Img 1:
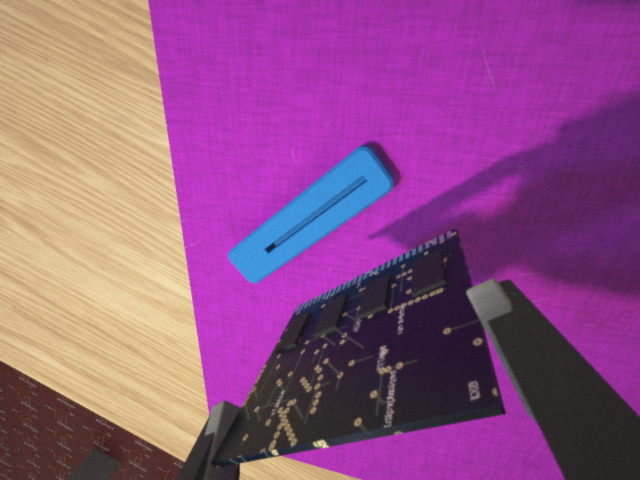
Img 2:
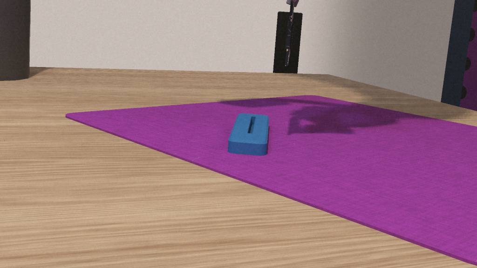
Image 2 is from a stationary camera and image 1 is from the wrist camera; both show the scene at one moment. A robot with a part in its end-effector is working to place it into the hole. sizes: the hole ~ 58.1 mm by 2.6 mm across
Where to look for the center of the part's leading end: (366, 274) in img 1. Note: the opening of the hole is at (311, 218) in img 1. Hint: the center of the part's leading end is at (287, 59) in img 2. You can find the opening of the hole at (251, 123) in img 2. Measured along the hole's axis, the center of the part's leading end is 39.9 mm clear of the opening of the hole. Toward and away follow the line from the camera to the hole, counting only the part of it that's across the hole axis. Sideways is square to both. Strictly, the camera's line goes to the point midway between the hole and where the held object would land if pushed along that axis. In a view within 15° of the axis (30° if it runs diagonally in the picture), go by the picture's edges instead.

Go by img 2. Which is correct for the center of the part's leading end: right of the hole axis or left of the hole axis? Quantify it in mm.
19 mm right
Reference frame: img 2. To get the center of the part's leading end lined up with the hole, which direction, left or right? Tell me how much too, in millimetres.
19 mm left
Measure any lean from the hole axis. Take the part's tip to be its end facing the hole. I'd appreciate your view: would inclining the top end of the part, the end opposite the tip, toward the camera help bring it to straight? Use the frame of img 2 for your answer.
No
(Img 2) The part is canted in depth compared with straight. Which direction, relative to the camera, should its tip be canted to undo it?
Toward the camera
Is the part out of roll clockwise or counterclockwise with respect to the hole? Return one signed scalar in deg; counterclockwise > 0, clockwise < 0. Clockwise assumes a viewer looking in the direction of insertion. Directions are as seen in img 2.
-2
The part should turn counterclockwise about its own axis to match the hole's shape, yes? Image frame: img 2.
yes
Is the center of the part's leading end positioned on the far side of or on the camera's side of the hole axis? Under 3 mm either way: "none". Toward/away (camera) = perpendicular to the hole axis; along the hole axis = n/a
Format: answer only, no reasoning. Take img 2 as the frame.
far side
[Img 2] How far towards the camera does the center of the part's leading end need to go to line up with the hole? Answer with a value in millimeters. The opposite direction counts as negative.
20
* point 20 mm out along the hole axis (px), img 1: (297, 235)
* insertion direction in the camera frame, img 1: [0.23, -0.40, 0.89]
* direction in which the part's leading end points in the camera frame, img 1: [0.28, -0.43, 0.86]
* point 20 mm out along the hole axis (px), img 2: (254, 92)
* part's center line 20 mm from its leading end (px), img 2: (290, 28)
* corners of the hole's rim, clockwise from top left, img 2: (251, 115), (255, 116), (252, 133), (247, 132)
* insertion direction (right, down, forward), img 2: [-0.07, 0.98, 0.20]
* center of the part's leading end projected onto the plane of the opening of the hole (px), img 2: (282, 120)
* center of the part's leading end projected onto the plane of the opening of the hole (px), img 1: (376, 227)
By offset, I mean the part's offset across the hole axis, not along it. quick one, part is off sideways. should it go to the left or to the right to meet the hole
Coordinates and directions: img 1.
to the left
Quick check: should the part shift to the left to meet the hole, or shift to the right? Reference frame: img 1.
It should shift to the left.
